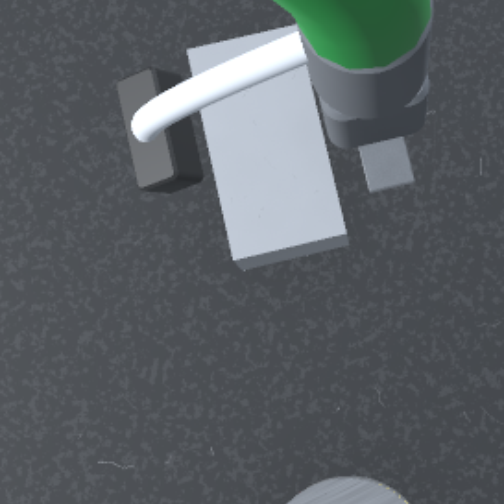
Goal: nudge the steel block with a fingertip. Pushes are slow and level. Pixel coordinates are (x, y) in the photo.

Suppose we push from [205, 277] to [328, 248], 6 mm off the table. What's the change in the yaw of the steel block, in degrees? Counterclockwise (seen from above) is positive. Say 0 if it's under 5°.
37
